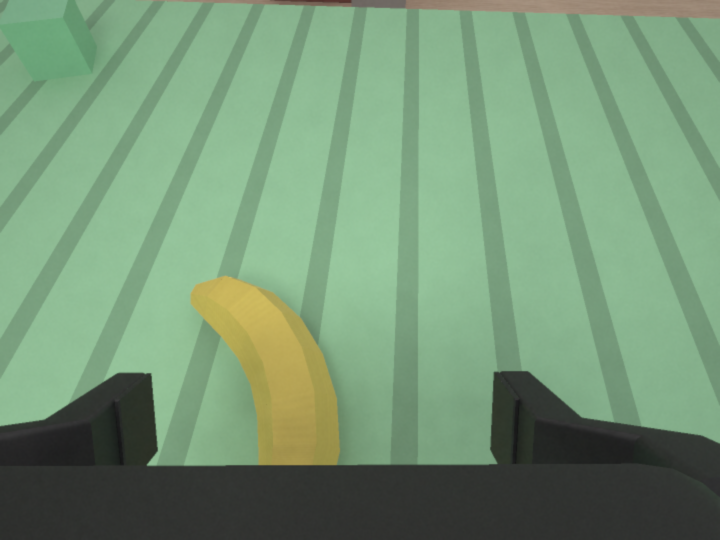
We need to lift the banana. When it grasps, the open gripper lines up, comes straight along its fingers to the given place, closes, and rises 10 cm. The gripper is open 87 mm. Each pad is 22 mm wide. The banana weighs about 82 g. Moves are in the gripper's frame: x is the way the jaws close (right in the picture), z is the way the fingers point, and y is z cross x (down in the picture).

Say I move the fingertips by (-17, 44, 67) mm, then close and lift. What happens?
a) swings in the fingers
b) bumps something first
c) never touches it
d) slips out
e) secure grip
e
